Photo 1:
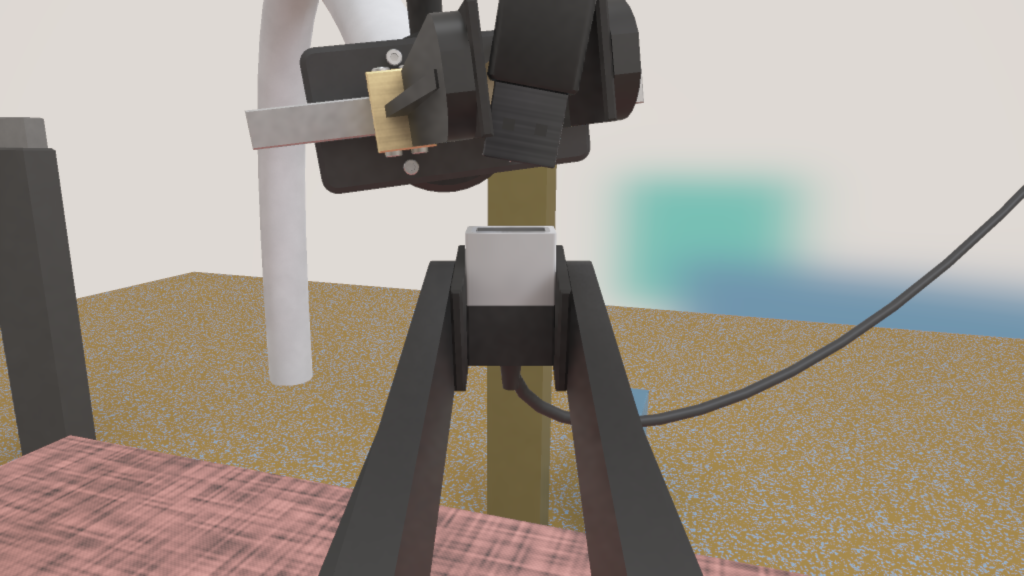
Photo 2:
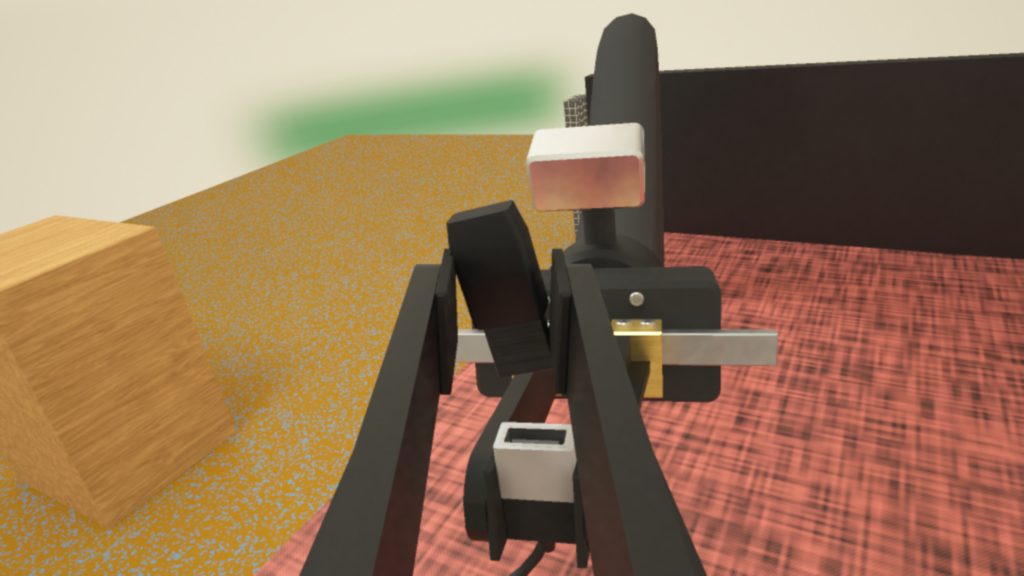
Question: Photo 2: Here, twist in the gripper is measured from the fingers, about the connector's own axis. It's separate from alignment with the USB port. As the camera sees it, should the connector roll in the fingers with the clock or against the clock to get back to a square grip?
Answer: against the clock

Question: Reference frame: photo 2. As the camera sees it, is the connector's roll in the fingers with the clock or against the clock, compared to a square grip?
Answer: with the clock

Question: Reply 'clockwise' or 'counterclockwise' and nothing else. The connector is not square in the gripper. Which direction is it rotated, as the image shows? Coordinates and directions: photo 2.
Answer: clockwise

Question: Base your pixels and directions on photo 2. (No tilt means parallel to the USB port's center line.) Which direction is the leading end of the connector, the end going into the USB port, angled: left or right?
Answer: right

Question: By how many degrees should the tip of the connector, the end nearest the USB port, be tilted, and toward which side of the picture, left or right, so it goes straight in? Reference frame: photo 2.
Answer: 9.6° to the left

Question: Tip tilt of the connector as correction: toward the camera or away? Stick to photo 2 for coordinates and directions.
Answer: As correction, the tip should be tilted 3.3° away from the camera.

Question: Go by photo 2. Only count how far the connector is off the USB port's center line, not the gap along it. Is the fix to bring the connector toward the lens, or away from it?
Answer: Toward the lens, 6 mm.

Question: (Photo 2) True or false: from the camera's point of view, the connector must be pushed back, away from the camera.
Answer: False

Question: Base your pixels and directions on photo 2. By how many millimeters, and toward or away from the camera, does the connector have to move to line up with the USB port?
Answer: 6 mm toward the camera.
